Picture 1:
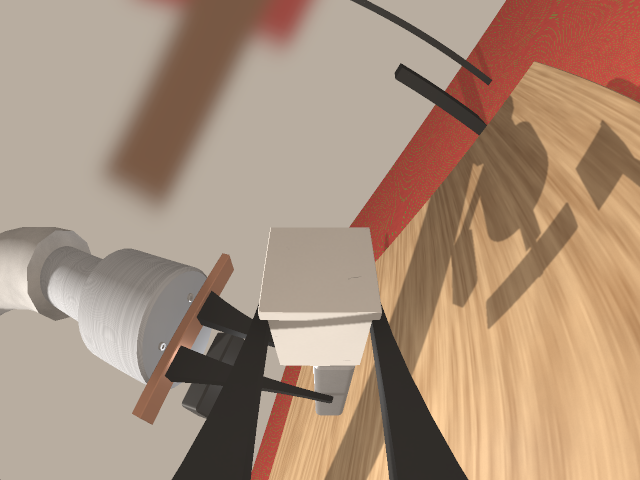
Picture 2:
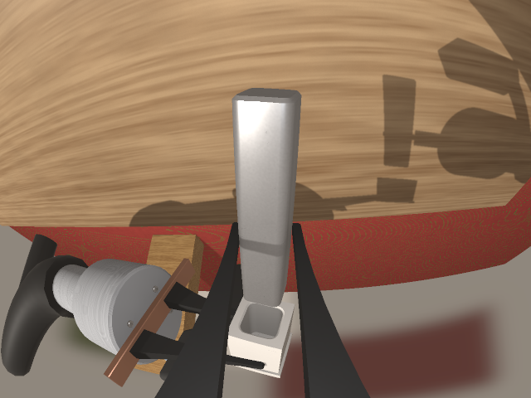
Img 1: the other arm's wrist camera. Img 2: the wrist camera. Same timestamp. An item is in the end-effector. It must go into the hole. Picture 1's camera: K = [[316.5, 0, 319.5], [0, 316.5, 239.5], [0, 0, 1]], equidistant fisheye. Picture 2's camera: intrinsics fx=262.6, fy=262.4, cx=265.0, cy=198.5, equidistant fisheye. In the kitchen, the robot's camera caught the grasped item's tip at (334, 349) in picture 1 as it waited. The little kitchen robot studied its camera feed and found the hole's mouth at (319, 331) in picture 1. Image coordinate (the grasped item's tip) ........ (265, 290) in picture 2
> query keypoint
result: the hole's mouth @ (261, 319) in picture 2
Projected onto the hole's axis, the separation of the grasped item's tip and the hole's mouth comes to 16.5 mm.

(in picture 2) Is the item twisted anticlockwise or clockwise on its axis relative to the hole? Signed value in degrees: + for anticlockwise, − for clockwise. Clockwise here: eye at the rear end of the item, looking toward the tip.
+1

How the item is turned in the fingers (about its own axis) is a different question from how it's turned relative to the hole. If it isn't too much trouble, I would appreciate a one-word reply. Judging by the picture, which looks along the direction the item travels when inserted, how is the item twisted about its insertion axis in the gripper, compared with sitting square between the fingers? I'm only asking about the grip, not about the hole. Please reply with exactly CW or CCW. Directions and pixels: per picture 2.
CW

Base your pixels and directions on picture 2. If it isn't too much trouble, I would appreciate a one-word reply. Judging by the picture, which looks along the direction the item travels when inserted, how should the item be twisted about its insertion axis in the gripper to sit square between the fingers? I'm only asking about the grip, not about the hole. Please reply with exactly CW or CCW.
CCW

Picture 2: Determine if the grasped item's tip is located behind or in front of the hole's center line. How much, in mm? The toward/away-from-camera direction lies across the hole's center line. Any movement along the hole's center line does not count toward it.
behind, 5.8 mm
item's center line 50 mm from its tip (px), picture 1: (330, 386)
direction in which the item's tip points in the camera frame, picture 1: [0.00, -0.70, -0.71]
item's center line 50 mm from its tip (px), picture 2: (266, 200)
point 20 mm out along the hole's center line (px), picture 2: (261, 296)
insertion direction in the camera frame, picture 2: [-0.01, 0.84, 0.54]
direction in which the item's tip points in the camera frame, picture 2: [-0.01, 0.84, 0.54]
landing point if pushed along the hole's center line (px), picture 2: (265, 309)
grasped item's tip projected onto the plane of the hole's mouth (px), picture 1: (336, 331)
